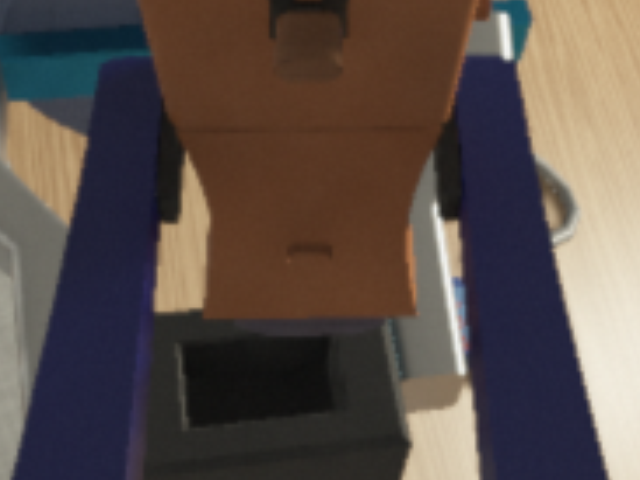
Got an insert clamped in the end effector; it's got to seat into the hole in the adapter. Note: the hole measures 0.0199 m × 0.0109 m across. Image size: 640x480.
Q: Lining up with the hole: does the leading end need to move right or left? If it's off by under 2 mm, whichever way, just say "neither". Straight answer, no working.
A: Left
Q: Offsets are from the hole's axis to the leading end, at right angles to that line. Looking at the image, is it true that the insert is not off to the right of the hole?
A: No
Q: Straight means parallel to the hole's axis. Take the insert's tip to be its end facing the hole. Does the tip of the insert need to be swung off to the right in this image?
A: No.
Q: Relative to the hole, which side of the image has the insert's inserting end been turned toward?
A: Right
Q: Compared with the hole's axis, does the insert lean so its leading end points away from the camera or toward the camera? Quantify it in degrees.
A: Away, 1 degree
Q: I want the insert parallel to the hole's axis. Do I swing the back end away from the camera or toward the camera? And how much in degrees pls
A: Away, 1 degree
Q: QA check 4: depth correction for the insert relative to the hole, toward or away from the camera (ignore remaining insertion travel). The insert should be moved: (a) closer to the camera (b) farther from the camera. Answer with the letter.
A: a
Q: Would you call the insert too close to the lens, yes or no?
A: No
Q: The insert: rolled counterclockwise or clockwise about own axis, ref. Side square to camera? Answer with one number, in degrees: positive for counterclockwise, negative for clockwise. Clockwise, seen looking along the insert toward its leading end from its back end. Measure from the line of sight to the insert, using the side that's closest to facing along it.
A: 0
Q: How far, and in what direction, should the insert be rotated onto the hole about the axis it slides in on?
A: 8 degrees counterclockwise
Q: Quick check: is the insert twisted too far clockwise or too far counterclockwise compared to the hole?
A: clockwise
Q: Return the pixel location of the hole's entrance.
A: [262, 376]
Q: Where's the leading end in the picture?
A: [310, 316]
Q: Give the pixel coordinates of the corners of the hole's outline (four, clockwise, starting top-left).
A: [180, 344], [332, 328], [346, 408], [187, 427]
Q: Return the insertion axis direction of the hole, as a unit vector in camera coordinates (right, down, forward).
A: [-0.07, 0.66, 0.75]
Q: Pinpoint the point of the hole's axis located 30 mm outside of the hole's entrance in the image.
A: [270, 257]
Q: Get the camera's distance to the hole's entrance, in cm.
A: 17.2 cm
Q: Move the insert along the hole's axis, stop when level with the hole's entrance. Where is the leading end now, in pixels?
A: [306, 347]
